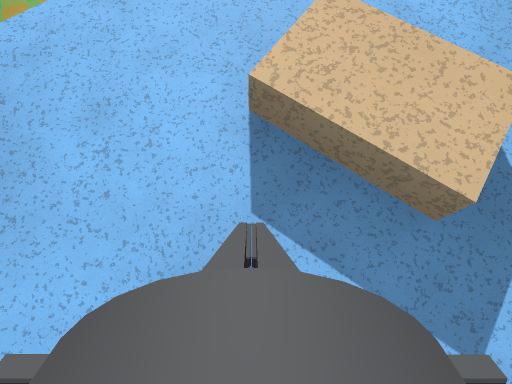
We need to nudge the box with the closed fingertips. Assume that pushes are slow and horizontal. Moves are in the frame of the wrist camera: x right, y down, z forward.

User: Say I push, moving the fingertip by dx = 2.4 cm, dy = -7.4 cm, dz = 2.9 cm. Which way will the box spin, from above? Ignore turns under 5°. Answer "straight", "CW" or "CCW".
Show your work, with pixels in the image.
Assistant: The push goes from [251, 237] to [299, 82].
In the image, it goes mostly up.
The center of mass is at [378, 96].
The push's line passes left of the center of mass.
Pushing up, left of the center of mass, turns it clockwise.
Answer: CW
